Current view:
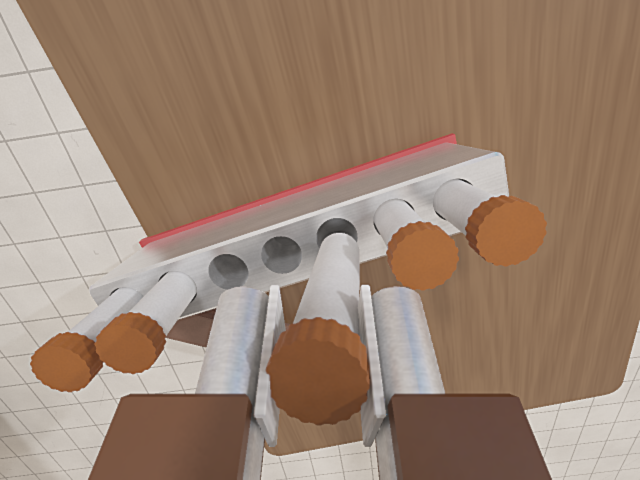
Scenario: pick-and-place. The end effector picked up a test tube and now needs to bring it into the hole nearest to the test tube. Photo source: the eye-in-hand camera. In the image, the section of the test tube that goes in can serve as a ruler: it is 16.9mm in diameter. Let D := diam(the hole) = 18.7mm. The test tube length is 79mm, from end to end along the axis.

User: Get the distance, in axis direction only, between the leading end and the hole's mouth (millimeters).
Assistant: 7.5 mm
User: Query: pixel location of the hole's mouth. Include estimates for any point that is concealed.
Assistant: (336, 237)
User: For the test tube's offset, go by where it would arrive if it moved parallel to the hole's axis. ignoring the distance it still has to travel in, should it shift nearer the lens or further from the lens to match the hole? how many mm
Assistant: nearer the lens, 3.4 mm
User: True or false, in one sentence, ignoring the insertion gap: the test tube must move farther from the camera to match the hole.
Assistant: False, it must not move farther from the camera.
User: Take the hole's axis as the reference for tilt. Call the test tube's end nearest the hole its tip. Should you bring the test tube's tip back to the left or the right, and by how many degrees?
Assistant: The left, 6.2°
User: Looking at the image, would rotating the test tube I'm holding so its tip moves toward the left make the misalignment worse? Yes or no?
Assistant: No
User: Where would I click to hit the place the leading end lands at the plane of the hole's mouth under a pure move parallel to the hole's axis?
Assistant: (338, 244)
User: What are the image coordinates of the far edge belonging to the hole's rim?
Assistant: (339, 256)
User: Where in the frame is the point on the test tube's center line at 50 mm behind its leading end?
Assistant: (329, 310)
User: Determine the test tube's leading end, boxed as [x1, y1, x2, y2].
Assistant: [322, 234, 357, 267]
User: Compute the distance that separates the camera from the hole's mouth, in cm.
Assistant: 14.6 cm
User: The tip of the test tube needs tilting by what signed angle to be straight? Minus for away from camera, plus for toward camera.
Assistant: +3.8°
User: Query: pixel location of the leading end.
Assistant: (339, 251)
